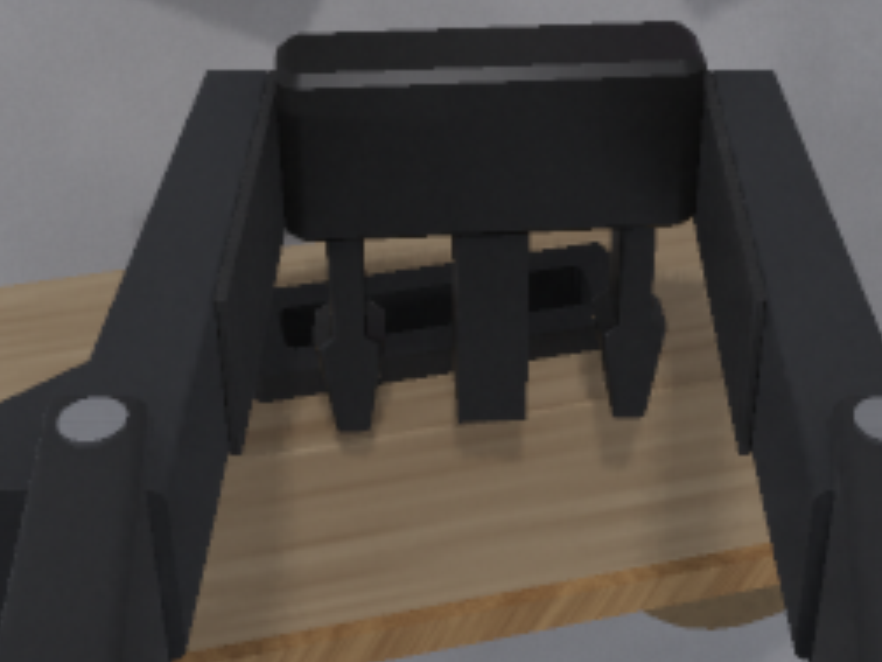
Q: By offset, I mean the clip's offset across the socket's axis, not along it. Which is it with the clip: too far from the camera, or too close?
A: Too close to the camera, 19.7 mm.
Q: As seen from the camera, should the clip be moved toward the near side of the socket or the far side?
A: far
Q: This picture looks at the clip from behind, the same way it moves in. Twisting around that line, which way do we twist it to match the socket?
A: Counterclockwise.
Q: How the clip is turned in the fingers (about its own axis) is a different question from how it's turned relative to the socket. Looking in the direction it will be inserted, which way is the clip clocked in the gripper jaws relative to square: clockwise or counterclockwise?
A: Counterclockwise
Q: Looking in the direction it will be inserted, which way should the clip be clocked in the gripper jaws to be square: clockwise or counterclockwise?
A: Clockwise
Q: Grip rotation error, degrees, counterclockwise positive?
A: +4.4°
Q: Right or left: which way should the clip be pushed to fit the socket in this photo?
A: It should be pushed to the left.
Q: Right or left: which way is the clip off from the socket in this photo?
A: It's off to the right.
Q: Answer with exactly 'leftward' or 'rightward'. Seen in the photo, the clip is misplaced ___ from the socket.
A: rightward
